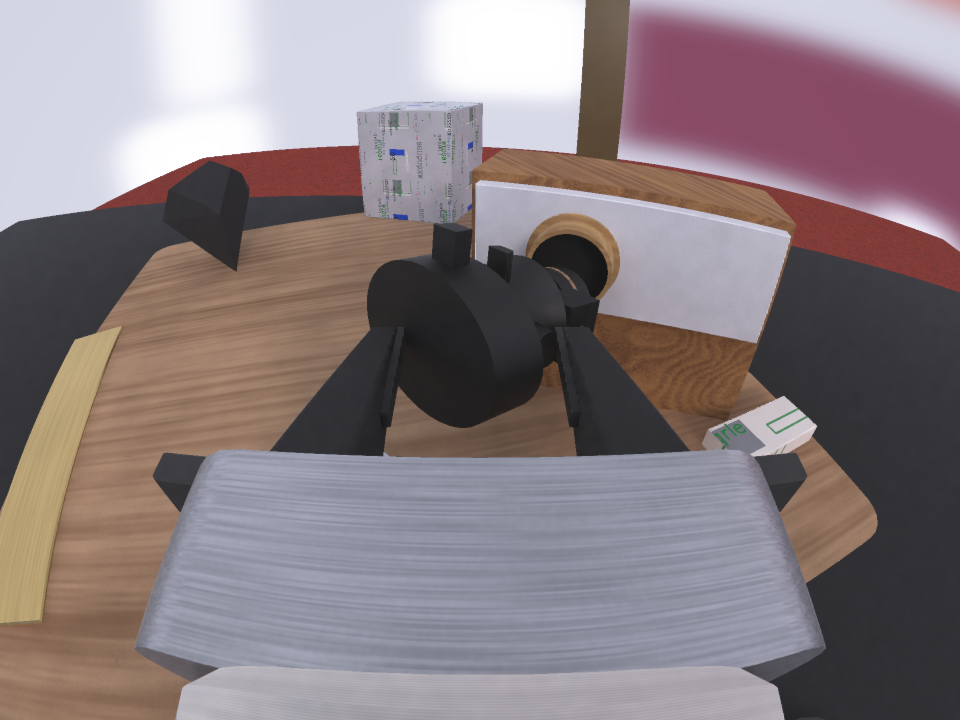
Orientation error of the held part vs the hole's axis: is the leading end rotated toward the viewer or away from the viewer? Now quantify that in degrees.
3.0° away
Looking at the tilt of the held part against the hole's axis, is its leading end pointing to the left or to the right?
Right
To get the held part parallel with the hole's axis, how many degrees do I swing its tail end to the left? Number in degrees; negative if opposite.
-34.0
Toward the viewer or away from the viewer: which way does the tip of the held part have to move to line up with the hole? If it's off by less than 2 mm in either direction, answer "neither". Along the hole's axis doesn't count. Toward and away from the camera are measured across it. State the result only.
Toward
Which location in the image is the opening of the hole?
[568, 271]
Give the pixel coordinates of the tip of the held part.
[562, 302]
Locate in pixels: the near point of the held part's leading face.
[573, 271]
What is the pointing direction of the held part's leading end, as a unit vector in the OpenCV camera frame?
[0.76, -0.26, 0.60]
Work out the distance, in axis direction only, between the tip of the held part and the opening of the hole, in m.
0.0113
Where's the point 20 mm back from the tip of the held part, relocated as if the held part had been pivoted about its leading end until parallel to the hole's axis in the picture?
[551, 338]
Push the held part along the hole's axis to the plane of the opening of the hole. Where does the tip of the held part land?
[568, 285]
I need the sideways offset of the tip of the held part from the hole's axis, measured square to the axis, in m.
0.0049
